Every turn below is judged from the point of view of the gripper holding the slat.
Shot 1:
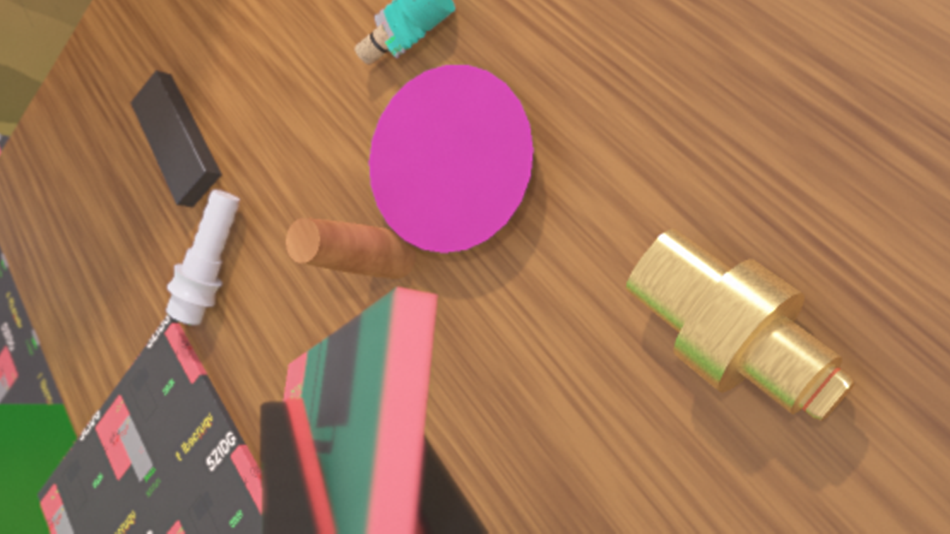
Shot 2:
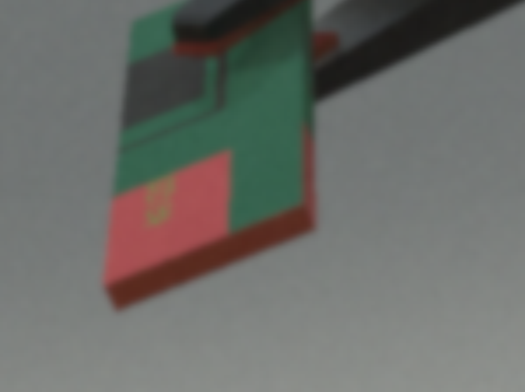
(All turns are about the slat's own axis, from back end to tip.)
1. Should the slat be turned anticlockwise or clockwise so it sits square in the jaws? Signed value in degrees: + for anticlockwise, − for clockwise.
13

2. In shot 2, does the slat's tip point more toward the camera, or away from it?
Toward
